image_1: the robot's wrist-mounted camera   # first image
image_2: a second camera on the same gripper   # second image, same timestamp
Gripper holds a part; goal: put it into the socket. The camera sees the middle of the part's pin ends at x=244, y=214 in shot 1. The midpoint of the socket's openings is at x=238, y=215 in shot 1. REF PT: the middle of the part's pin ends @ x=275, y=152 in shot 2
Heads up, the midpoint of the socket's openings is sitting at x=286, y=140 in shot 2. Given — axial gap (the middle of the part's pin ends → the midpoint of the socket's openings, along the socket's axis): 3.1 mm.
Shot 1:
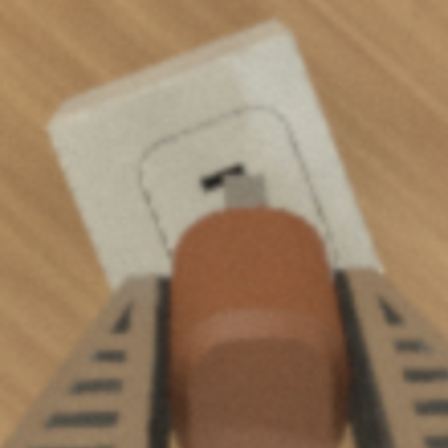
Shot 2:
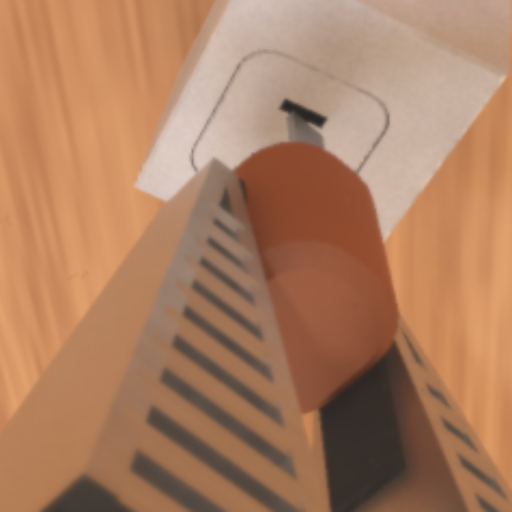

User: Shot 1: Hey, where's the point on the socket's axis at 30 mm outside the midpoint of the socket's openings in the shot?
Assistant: x=248, y=266
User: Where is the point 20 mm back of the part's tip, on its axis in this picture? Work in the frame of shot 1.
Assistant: x=250, y=288
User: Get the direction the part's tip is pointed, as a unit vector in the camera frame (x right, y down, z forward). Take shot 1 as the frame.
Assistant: [-0.02, -0.37, 0.93]
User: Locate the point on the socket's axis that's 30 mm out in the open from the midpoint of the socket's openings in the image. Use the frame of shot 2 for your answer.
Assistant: x=249, y=284
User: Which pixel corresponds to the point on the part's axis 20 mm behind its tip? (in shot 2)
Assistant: x=282, y=224
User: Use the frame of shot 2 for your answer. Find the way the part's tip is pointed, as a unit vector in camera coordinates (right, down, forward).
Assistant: [-0.02, -0.37, 0.93]
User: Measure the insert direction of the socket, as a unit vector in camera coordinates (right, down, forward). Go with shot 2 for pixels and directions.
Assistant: [0.20, -0.55, 0.81]
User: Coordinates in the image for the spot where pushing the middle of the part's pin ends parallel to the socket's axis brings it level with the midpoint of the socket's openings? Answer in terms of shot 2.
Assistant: x=279, y=139
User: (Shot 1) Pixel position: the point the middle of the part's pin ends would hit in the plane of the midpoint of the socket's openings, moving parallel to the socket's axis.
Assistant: x=243, y=210
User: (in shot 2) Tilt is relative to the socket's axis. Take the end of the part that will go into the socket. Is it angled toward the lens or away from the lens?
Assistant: Away from the lens
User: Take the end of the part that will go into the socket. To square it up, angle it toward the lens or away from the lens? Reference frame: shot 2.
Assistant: Toward the lens
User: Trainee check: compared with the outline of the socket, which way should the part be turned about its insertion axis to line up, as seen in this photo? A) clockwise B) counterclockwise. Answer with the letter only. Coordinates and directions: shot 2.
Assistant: B
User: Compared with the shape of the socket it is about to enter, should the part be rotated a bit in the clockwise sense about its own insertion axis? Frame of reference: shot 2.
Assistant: No
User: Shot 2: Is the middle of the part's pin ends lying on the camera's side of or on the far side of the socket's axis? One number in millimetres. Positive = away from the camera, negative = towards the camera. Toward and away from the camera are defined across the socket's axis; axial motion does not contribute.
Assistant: 0.2
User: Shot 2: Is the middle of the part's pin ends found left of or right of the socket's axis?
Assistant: Left
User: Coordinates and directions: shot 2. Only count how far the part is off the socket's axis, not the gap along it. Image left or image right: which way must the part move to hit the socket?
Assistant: Image right
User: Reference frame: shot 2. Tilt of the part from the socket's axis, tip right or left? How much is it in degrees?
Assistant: Left, 10°
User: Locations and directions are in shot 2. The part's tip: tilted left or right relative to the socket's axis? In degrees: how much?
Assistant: Left, 10°
